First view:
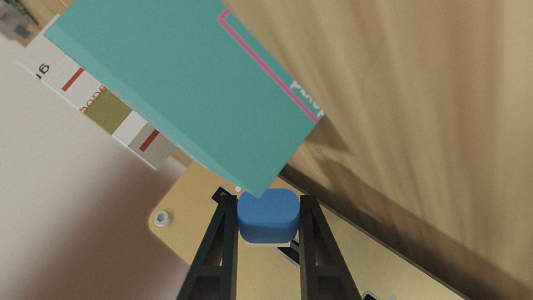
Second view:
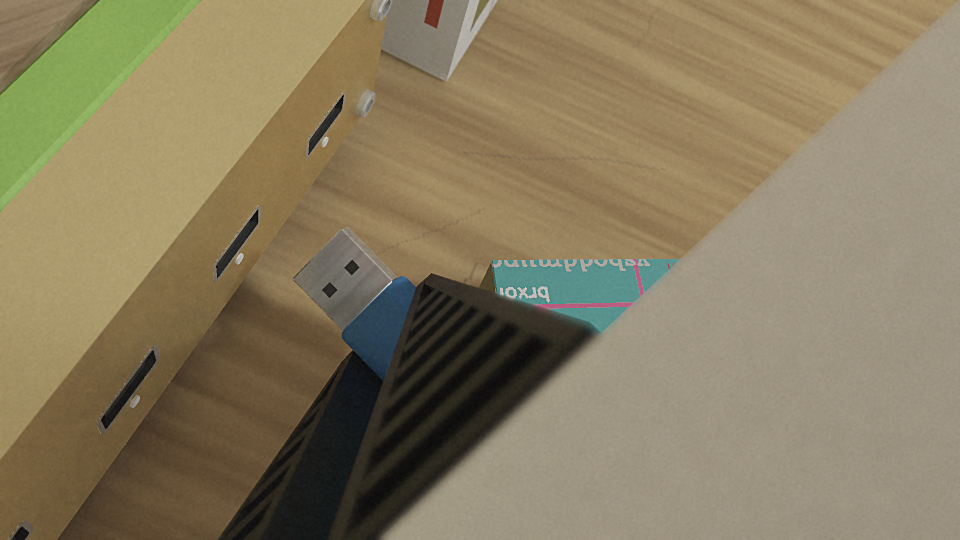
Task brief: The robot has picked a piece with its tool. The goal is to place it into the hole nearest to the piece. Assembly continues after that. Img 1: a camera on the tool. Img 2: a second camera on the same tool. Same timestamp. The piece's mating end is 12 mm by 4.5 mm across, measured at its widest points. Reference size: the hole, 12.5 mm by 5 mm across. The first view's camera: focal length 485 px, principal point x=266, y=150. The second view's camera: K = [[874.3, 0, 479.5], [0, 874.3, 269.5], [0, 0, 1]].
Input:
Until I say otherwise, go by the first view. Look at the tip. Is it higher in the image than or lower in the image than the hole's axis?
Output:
Higher

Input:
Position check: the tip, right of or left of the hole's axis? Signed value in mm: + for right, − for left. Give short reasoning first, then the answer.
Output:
Tip at x=268, y=239, hole at x=297, y=252
Gap along the axis ≈ 12.8 mm
Pushed straight in, it lands at x=281, y=251
Its miss has a component of 16.1 px left
Scale that way ≈ 3.28 px/mm
Offset = 16.1 / 3.28 = 4.9 mm
So: -4.9

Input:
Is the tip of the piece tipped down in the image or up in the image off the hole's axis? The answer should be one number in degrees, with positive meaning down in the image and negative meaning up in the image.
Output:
-2

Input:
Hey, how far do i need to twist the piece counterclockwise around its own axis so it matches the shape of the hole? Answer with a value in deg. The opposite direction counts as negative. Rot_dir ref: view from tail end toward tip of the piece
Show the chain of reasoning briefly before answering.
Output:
Across its tip, its midline runs from x=246, y=239 to x=290, y=239
Matched to the hole, that would run from x=251, y=225 to x=285, y=253
So it's rolled about 39° counterclockwise
So: -39
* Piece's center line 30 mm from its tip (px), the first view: x=268, y=205
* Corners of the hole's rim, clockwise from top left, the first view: x=286, y=234, x=319, y=258, x=309, y=272, x=276, y=247
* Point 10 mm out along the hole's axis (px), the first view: x=288, y=243
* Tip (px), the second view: x=320, y=252
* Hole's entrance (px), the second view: x=237, y=243
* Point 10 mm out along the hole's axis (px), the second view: x=291, y=271
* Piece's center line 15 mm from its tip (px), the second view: x=384, y=317
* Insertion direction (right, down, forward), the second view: [-0.89, -0.46, 0.02]
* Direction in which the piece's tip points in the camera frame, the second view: [-0.70, -0.72, 0.01]
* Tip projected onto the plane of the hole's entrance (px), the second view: x=252, y=216
